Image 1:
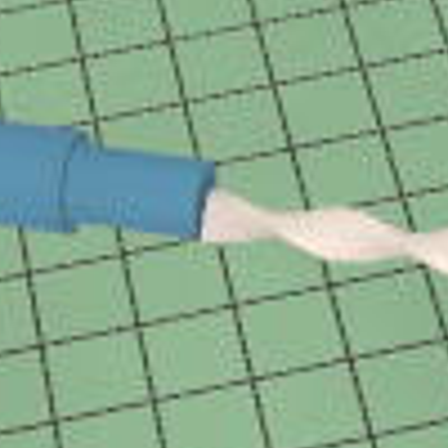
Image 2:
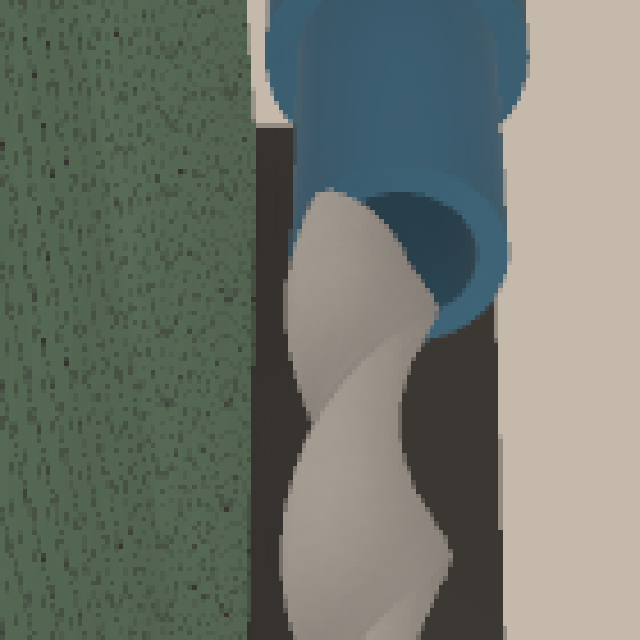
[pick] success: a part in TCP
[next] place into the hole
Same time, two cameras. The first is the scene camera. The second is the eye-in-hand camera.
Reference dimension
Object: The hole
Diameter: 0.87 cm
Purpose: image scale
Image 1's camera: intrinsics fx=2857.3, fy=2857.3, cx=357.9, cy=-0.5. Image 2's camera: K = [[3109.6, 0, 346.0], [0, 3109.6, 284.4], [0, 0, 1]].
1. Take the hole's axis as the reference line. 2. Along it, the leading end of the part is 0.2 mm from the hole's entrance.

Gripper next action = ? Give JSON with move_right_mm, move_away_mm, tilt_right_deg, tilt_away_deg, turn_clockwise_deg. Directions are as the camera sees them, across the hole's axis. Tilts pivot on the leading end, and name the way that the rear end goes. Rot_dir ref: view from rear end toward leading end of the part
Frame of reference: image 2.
{"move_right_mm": 2.2, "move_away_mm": 1.0, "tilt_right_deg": -1, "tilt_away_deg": 1, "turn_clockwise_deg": 0}
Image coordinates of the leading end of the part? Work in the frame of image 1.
(207, 214)
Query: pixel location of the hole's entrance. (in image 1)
(206, 199)
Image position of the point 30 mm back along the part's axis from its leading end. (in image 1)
(397, 242)
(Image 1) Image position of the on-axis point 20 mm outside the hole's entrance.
(333, 216)
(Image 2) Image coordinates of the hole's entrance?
(399, 256)
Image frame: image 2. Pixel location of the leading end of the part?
(360, 243)
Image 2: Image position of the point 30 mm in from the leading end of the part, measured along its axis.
(367, 591)
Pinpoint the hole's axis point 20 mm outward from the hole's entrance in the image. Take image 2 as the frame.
(403, 484)
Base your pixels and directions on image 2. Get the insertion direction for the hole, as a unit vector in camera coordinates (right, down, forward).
[0.01, -0.59, 0.81]
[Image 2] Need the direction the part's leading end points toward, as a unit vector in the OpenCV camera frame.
[-0.01, -0.57, 0.82]
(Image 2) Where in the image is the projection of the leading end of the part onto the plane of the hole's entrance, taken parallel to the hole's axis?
(360, 241)
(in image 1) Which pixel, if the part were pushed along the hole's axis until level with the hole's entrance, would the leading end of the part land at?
(206, 214)
